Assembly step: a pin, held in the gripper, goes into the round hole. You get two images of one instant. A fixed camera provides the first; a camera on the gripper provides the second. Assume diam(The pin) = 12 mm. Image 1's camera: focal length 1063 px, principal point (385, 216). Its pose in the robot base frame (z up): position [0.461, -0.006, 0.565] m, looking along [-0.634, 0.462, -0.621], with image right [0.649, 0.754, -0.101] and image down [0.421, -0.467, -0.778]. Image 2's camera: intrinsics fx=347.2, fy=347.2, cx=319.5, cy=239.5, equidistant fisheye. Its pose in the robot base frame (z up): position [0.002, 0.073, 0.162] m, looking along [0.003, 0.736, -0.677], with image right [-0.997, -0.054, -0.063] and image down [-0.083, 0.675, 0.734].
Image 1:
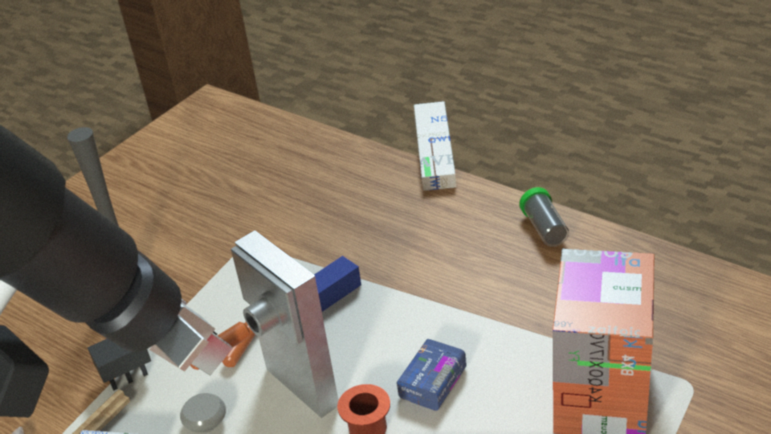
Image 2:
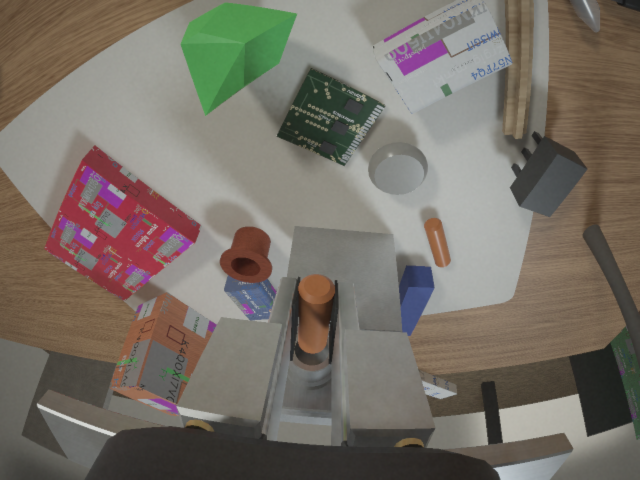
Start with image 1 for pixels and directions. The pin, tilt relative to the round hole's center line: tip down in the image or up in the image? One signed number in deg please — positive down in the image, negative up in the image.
0
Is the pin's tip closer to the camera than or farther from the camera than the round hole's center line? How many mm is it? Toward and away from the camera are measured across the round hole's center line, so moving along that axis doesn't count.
farther, 1 mm
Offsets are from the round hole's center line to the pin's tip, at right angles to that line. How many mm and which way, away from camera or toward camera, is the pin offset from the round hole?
1 mm away from the camera.
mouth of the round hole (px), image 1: (252, 322)
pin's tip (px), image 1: (246, 328)
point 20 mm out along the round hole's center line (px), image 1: (226, 339)
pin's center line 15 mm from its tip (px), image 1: (226, 340)
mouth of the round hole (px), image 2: (311, 349)
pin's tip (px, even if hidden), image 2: (312, 342)
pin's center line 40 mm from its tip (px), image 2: (316, 289)
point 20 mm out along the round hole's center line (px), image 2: (313, 328)
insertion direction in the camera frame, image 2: [-0.05, 0.67, 0.74]
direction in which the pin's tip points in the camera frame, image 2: [-0.05, 0.67, 0.74]
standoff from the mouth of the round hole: 5 mm
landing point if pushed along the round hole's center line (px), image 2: (311, 347)
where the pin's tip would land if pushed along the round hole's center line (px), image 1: (252, 324)
